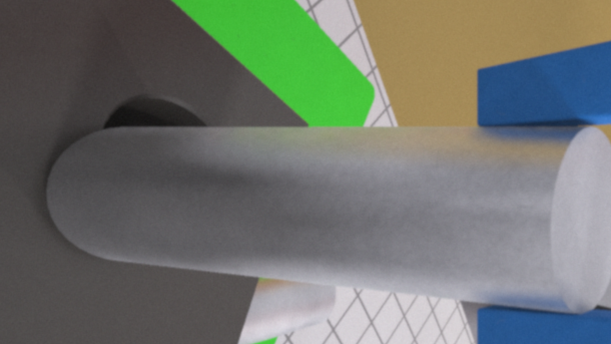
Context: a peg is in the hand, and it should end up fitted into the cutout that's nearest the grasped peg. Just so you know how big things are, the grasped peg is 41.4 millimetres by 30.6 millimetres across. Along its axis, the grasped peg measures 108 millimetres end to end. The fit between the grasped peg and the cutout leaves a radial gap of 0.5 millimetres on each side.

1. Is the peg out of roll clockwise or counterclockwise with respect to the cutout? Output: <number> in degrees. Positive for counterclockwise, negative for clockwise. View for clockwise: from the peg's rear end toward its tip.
23

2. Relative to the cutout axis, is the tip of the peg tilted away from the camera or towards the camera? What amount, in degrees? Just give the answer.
away, 1°

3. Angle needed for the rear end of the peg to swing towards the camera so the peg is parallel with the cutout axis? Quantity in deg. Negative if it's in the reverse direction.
-1

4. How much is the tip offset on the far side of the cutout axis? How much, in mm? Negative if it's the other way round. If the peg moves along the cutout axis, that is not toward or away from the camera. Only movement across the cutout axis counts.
-13.8

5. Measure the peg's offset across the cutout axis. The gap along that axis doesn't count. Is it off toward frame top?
No

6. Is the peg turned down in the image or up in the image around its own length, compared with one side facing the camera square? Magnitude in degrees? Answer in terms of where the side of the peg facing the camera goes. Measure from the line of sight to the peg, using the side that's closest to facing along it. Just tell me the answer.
down, 1°

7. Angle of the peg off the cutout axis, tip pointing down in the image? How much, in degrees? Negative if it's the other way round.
0

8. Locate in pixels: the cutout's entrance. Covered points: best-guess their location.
(176, 168)

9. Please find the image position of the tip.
(134, 194)

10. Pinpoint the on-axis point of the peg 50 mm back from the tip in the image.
(310, 204)

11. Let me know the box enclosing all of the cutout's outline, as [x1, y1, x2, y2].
[103, 98, 234, 235]

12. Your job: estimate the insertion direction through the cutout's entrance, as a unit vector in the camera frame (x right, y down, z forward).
[-0.91, -0.04, 0.40]

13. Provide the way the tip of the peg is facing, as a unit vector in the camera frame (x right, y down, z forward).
[-0.91, -0.05, 0.42]

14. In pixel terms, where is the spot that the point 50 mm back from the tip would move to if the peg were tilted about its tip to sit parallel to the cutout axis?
(313, 202)

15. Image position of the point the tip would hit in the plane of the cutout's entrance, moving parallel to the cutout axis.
(127, 194)
